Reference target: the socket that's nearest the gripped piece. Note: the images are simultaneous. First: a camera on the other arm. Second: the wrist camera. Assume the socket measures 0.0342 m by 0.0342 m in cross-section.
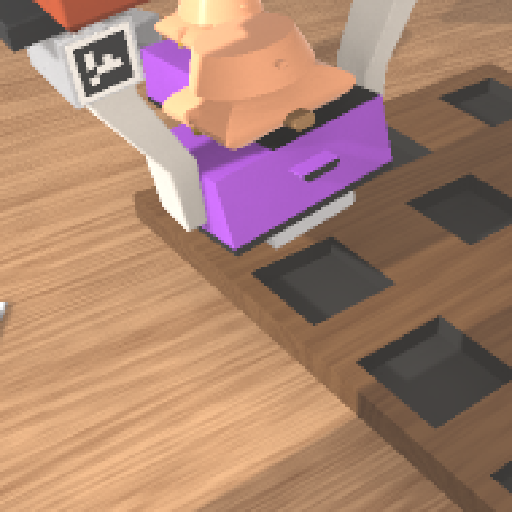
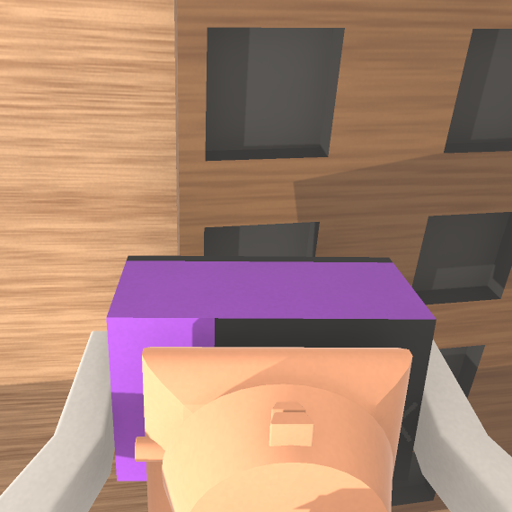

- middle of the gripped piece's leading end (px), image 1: (287, 209)
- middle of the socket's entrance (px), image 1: (323, 278)
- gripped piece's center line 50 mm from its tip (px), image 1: (249, 58)
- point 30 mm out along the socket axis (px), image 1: (322, 201)
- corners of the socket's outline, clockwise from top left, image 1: (250, 272), (331, 235), (396, 283), (313, 326)
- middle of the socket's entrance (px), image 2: (259, 273)
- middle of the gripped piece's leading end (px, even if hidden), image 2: (253, 311)
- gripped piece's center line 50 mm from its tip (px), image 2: (280, 491)
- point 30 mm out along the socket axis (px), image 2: (285, 343)
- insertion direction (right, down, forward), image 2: [-0.14, -0.43, 0.89]
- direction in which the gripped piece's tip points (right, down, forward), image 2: [-0.01, -0.32, 0.95]
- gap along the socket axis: 26 mm
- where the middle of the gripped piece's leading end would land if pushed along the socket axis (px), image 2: (234, 253)
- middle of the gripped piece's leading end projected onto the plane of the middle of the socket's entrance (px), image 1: (289, 276)
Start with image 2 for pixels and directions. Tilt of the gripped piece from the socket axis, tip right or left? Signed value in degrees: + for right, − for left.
5
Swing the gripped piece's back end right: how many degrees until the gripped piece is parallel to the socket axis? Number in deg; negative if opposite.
5
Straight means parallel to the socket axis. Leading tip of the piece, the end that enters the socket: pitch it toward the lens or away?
Toward the lens
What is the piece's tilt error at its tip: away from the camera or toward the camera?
The tip is off by 9° away from the camera.
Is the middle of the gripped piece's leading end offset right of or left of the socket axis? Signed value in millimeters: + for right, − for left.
-5
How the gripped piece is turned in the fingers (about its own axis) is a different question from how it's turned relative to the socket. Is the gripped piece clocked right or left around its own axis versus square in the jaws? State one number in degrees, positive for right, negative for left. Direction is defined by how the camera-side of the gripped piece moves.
0
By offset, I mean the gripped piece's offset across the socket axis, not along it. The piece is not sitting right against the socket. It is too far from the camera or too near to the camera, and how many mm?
Too near to the camera, by 10 mm.
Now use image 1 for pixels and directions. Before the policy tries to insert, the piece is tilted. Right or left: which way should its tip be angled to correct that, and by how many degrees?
Left, 10 degrees
